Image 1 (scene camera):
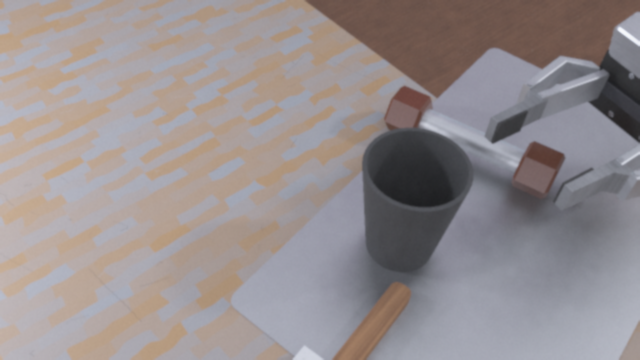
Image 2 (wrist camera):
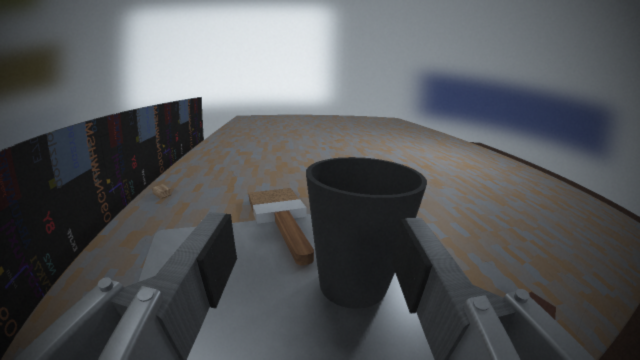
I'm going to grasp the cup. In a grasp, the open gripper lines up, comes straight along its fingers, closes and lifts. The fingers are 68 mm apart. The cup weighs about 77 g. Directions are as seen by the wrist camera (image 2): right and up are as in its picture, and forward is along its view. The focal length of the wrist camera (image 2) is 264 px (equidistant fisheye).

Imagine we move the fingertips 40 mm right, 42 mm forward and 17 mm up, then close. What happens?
It slips out as the fingers close.
